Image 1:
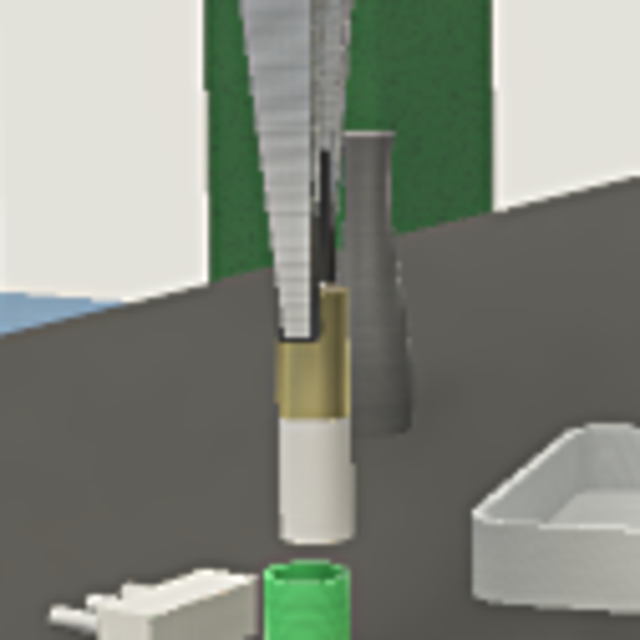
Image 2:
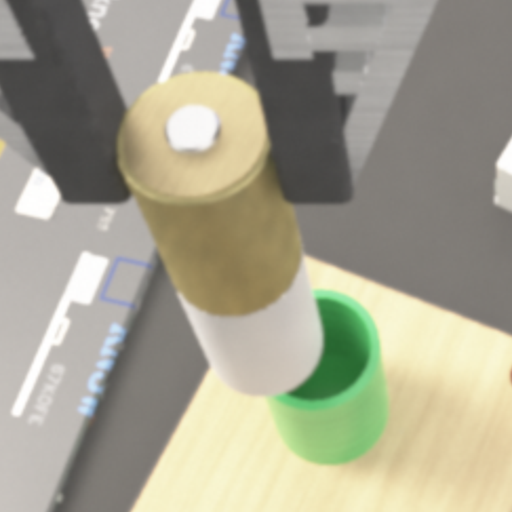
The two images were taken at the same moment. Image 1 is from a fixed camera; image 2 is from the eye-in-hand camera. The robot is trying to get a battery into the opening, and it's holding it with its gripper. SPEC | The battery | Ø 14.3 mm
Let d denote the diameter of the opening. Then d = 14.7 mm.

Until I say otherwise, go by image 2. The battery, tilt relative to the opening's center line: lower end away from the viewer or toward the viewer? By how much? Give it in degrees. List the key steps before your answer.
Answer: If it were straight, the battery would be seen about 24° from end-on
It's seen about 24° from end-on
Its back end leans 24 - 24 = 0°
So: 0°

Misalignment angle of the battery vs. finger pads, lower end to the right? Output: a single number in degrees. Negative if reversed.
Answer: 0

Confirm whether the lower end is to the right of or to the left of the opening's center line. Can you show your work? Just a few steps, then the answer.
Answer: Lower end at (265, 343), opening at (316, 347)
Gap along the axis ≈ 8.8 mm
Pushed straight in, it lands at (274, 369)
Its miss has a component of 46.1 px to the left
Scale that way ≈ 7.7 px/mm
Offset = 46.1 / 7.7 = 6.0 mm
So: Left

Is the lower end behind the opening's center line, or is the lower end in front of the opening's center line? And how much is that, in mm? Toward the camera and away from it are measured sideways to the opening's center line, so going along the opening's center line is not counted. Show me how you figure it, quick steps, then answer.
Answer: Image 2: lower end at (265, 343), opening at (316, 347)
Image 1: lower end at (317, 536), opening at (306, 572)
Let g be the gap along the axis, d the offset away from image 2's camera, and s the offset to the right in image 2
s ≈ -6.0 mm
In image 2 it looks 2.1 mm out along the axis: 0.39 g + 0.92 d + 0.04 s = 2.1
In image 1 it looks 7.1 mm out along the axis: 0.97 g - 0.05 d + 0.25 s = 7.1
Solving: g = 8.8 mm, d = -1.2 mm
So: In front, 1.2 mm
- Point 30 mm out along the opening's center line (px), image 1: (303, 426)
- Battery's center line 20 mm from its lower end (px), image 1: (315, 438)
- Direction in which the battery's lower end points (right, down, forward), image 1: [0.02, 1.00, 0.08]
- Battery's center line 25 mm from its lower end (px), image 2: (235, 255)
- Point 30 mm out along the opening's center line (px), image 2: (290, 246)
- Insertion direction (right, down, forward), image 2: [0.00, 0.52, 0.86]
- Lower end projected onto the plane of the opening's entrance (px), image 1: (318, 579)

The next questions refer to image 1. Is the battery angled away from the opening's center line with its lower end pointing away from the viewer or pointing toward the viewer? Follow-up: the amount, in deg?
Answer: 0°
